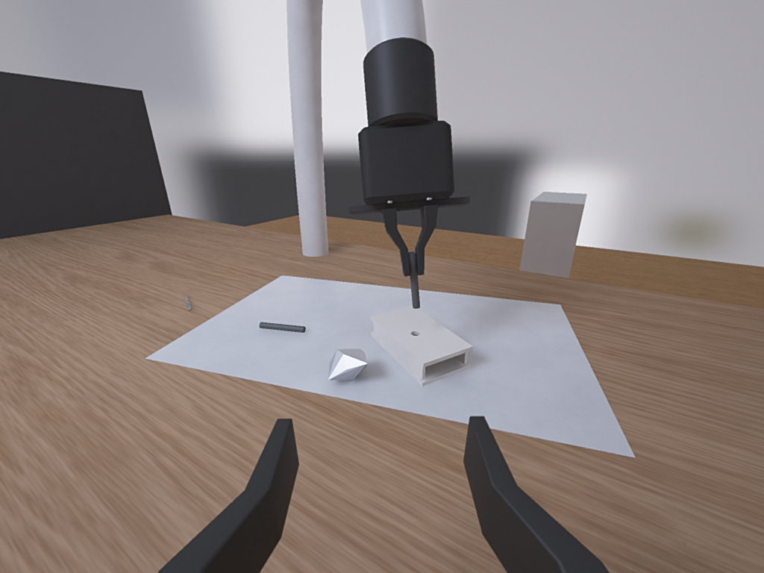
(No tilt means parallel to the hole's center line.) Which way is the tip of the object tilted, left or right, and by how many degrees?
Right, 6 degrees
